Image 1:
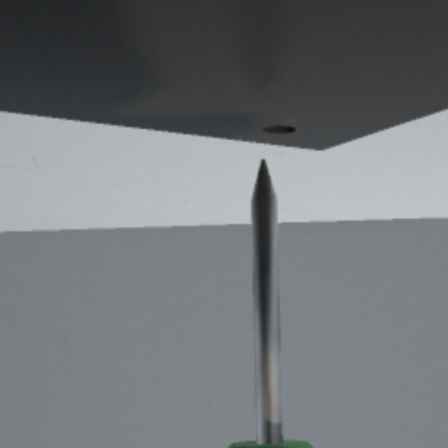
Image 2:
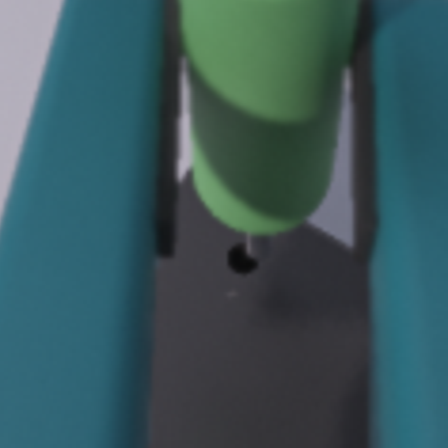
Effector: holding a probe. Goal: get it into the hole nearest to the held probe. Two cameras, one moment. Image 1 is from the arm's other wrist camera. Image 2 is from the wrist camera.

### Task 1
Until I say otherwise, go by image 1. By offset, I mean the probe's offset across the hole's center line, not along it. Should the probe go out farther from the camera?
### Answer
Yes
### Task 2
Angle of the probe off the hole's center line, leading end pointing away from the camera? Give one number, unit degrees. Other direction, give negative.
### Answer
6.3
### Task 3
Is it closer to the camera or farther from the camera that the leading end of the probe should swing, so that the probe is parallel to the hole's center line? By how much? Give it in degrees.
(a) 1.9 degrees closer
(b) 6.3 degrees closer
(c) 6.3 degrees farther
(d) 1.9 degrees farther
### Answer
b
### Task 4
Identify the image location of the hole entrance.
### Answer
(279, 129)
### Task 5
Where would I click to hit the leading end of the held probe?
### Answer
(263, 159)
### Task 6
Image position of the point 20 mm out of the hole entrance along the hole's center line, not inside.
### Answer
(280, 347)
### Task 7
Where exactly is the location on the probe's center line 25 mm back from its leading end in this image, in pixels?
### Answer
(269, 431)
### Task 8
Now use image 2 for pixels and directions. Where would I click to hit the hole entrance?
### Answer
(243, 258)
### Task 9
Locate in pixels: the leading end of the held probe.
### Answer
(259, 257)
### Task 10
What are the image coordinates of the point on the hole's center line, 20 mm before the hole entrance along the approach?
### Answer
(247, 170)
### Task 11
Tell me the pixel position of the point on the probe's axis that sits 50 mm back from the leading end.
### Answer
(266, 63)
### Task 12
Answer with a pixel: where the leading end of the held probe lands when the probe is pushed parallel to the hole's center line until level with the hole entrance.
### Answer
(258, 268)
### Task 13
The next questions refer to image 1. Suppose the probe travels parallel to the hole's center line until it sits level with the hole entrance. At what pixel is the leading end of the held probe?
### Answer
(262, 127)
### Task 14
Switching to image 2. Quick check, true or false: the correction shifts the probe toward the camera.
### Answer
False
